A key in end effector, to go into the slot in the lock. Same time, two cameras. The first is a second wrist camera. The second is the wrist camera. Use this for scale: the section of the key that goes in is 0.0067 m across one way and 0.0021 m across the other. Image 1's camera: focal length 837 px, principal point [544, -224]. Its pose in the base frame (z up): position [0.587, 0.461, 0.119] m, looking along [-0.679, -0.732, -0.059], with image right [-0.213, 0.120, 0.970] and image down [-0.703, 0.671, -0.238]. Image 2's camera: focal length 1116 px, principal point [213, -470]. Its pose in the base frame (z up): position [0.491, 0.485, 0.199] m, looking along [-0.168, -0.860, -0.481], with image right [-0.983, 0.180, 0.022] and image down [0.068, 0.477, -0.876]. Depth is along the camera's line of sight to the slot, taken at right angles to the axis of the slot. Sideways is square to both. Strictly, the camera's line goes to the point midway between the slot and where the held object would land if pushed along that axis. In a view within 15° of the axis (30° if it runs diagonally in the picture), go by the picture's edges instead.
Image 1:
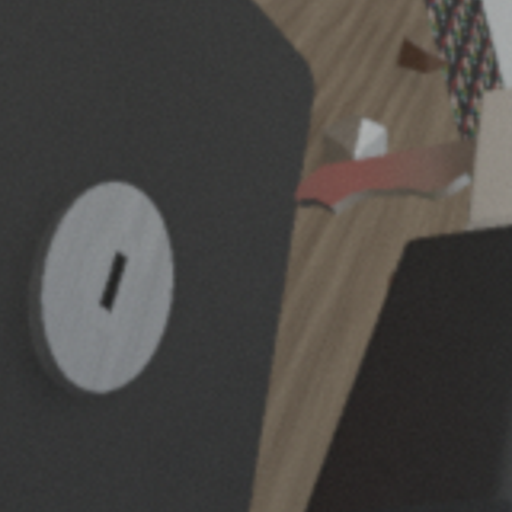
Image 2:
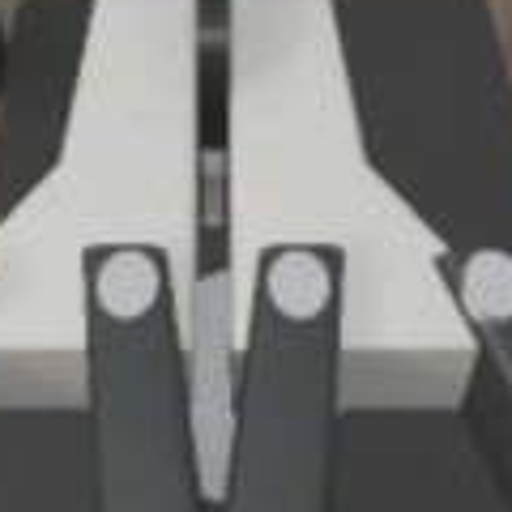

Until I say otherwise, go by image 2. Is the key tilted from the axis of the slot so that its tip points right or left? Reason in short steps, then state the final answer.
Tip at [213, 215]
30 mm back along its center line: [213, 62]
If it were straight, that would be at [186, 50]
The difference has a component of 24.3 px right
At about 9.67 px/mm, that's 24.3 / 9.67 = 2.5 mm
Its back end leans asin(2.5 / 30) = 5° that way, so its tip points left
So: left
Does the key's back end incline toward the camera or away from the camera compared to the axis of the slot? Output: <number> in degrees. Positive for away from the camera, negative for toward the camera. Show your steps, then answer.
Tip at [213, 215]
30 mm back along its center line: [213, 62]
If it were straight, that would be at [186, 50]
The difference has a component of 16.3 px toward the camera
At about 8.56 px/mm, that's 16.3 / 8.56 = 1.9 mm
Its back end leans asin(1.9 / 30) = 4° that way, so its tip points away from the camera
So: -4
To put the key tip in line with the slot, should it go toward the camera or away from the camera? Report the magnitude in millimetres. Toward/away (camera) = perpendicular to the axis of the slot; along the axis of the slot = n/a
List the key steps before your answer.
Image 2: tip at [213, 215], slot at [240, 377]
Image 1: tip at [299, 196], slot at [113, 280]
Let g be the gap along the axis, d the offset away from image 2's camera, and s the offset to the right in image 2
s ≈ -0.1 mm
In image 2 it looks 15.4 mm out along the axis: 0.41 g + 0.91 d = 15.4
In image 1 it looks 23.3 mm out along the axis: 0.78 g + 0.27 d + 0.57 s = 23.3
Solving: g = 28.5 mm, d = 4.1 mm
So: toward, 4.1 mm
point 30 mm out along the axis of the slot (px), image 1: [306, 224]
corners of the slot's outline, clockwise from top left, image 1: [116, 249], [127, 257], [110, 313], [98, 305]
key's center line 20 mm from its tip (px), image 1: [436, 171]
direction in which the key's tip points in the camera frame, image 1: [-0.97, 0.23, 0.12]
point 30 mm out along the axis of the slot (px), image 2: [218, 244]
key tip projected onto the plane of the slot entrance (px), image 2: [233, 341]
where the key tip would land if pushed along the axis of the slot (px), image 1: [120, 249]
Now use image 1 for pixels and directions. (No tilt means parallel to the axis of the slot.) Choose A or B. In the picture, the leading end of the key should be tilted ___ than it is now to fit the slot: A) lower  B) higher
A
